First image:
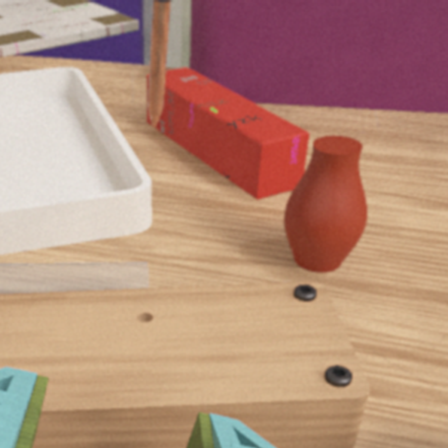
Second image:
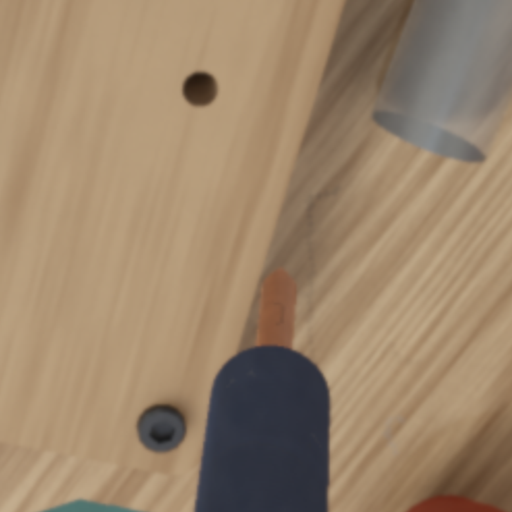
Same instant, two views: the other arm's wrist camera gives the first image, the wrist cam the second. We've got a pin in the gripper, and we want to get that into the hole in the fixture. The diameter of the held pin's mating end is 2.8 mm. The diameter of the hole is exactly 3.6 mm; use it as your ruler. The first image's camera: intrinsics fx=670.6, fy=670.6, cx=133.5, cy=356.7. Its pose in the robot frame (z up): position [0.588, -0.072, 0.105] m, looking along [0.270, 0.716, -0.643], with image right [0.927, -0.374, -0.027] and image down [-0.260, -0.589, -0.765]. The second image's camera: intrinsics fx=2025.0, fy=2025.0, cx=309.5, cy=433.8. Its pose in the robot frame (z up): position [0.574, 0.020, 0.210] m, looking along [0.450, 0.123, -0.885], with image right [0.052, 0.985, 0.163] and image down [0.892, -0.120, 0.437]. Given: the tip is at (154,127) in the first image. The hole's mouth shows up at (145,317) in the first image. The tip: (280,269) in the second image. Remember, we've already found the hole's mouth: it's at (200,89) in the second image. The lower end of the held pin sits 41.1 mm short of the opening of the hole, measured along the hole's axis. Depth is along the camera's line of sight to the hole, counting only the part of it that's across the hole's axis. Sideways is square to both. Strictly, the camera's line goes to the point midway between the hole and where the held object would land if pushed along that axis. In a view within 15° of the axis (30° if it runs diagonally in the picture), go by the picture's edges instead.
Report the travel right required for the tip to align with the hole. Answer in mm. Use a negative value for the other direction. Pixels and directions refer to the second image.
-0.6
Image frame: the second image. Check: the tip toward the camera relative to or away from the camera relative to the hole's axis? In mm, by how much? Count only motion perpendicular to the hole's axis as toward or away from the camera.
3.5 mm away
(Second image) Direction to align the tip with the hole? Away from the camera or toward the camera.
toward
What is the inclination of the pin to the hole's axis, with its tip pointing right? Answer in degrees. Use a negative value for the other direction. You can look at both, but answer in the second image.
9.8
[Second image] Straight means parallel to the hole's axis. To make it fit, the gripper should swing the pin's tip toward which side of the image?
Left
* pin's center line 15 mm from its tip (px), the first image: (159,45)
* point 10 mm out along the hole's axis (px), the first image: (144,279)
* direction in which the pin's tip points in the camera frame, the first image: [-0.03, 0.65, 0.76]
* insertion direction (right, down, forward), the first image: [0.03, 0.77, 0.64]
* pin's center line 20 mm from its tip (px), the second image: (272,372)
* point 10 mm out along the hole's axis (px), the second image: (212,119)
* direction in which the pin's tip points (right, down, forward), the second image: [0.02, -0.45, 0.90]
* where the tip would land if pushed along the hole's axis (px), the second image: (218,118)
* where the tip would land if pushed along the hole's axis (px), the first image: (155,310)
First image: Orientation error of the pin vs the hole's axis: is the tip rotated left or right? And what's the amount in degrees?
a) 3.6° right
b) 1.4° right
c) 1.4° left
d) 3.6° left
d
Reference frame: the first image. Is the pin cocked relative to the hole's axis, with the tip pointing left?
yes
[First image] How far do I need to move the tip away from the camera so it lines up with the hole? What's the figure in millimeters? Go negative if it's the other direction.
-2.7
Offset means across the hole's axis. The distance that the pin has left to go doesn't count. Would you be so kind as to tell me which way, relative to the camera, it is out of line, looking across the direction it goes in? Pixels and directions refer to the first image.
Away from the camera
